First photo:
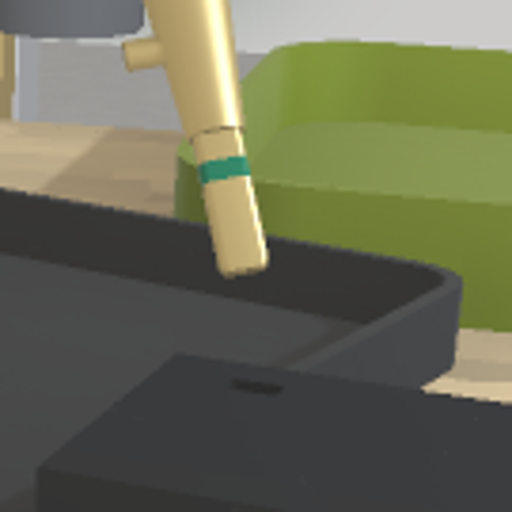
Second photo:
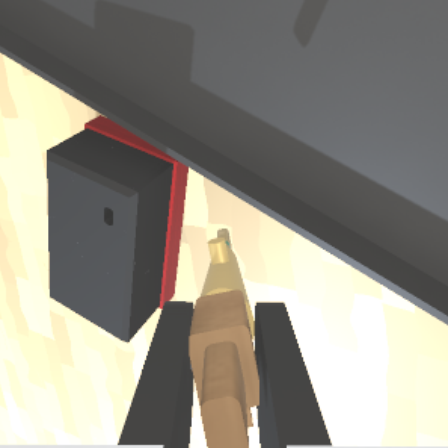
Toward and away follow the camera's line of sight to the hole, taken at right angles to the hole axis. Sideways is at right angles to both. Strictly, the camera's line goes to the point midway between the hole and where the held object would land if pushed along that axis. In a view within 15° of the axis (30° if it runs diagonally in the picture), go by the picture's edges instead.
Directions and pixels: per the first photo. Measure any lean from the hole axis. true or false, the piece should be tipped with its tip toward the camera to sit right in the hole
false

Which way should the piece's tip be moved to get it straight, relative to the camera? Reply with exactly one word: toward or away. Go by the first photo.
away

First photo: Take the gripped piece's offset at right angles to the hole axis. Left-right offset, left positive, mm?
1.6 mm

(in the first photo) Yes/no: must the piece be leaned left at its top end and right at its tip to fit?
no

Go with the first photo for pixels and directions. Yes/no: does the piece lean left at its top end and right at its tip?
yes

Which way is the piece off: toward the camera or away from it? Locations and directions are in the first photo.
Away from the camera, 40.8 mm.
